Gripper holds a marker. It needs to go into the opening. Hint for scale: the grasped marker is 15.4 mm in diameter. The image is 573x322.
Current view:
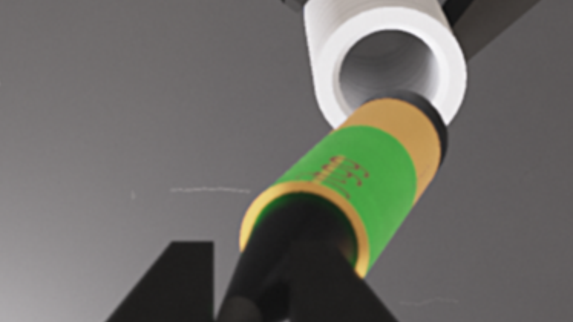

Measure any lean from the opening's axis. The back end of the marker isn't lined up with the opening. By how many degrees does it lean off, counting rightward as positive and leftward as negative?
-13°
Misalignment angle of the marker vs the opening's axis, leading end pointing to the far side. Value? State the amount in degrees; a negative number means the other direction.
14
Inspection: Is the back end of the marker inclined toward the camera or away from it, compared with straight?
The back end is inclined 14° toward the camera.
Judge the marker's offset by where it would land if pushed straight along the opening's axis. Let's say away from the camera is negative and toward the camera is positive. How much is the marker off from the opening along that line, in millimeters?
-1.3 mm
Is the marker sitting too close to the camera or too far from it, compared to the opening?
Too far
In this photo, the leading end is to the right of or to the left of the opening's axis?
Left
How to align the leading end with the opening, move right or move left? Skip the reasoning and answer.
Right
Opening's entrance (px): (390,79)
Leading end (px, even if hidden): (400,136)
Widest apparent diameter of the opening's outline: 103 px
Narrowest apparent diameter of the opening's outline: 96 px
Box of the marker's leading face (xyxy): [358, 94, 442, 177]
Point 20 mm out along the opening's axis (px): (403,122)
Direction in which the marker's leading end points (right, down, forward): [0.27, -0.09, 0.96]
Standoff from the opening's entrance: 21.9 mm
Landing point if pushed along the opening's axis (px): (386,88)
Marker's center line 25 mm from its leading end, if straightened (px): (420,202)
